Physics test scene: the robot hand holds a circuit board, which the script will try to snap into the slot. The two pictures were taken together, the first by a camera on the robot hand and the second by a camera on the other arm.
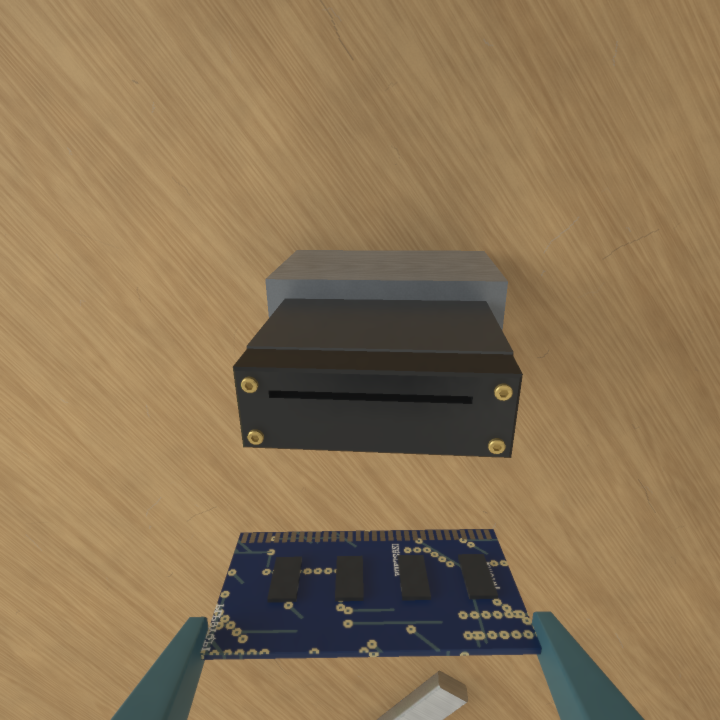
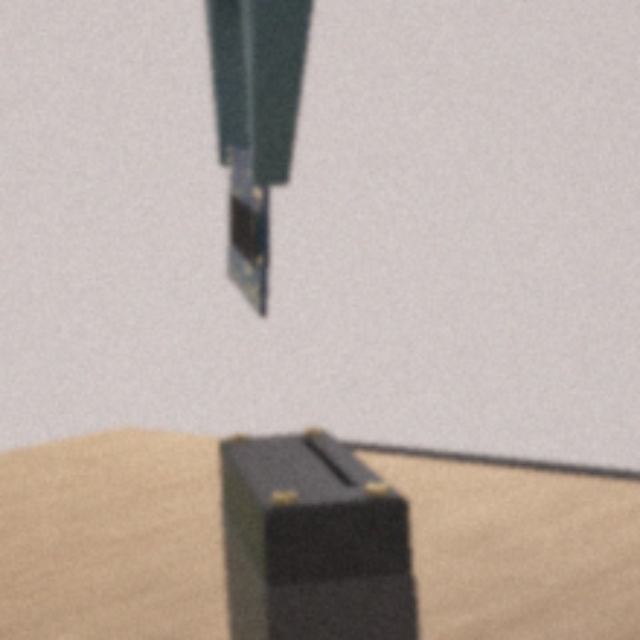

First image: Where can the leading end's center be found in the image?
(367, 532)

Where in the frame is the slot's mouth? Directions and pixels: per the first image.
(368, 397)

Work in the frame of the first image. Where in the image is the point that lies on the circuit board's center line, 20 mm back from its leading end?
(369, 596)

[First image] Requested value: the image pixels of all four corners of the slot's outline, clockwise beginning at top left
(268, 390), (472, 396), (471, 404), (269, 397)

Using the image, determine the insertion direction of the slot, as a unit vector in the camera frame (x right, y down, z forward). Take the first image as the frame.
[0.09, -0.40, 0.91]

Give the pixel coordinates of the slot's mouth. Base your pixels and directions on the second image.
(326, 460)

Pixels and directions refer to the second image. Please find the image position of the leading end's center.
(245, 295)

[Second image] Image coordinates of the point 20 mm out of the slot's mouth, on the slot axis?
(320, 377)

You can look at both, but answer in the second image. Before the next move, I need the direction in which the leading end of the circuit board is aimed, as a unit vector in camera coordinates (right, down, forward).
[-0.01, 0.98, 0.18]

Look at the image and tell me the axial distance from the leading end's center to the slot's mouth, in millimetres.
40.7

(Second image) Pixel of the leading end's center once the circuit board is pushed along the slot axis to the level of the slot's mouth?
(257, 468)

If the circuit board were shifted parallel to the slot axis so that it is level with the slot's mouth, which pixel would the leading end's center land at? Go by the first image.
(376, 442)

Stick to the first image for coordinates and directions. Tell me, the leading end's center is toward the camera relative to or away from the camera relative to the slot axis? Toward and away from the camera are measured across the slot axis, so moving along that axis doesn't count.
away

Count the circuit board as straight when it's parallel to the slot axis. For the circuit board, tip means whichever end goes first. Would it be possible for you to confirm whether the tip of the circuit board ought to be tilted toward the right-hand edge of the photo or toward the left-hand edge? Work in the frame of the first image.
It ought to be tilted toward the right-hand edge.

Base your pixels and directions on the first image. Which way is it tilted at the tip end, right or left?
left

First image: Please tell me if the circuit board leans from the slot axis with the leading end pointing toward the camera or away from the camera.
away

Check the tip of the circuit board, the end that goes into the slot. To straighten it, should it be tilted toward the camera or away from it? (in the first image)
Toward the camera

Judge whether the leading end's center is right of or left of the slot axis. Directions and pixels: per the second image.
left
